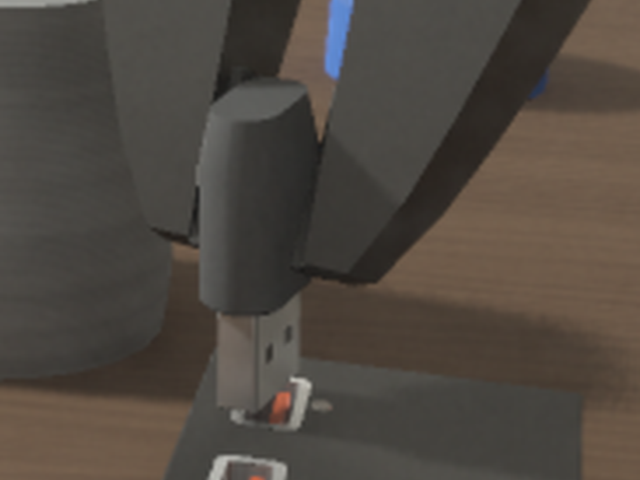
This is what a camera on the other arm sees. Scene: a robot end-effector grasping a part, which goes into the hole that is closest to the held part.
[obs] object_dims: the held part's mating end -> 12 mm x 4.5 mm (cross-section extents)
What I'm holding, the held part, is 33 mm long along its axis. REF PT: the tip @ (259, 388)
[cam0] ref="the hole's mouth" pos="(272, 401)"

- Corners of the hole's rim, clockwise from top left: (256, 377), (301, 382), (288, 426), (241, 420)
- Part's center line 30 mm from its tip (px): (259, 126)
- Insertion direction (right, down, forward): [-0.05, 0.93, 0.36]
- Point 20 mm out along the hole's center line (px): (288, 226)
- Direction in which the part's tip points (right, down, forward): [0.04, 0.91, 0.42]
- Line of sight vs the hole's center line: 67°
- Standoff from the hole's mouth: 1.8 mm
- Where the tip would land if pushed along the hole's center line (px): (258, 404)
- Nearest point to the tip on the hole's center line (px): (273, 385)
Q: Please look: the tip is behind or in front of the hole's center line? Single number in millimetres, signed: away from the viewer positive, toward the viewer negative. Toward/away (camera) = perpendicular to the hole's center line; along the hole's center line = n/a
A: -1.3
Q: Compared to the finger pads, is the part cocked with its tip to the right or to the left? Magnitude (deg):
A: Right, 4°
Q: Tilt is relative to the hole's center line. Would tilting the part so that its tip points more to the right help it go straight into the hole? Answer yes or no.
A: no
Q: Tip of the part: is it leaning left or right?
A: Right.
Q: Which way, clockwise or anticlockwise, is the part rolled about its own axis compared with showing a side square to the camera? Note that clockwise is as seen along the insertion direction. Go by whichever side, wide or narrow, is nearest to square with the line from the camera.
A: Clockwise
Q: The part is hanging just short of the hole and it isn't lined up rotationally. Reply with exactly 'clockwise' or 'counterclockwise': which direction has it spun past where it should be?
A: clockwise
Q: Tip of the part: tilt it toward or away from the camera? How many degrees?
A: Toward, 4°
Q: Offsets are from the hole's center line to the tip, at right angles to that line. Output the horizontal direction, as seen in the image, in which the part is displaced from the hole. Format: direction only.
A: left
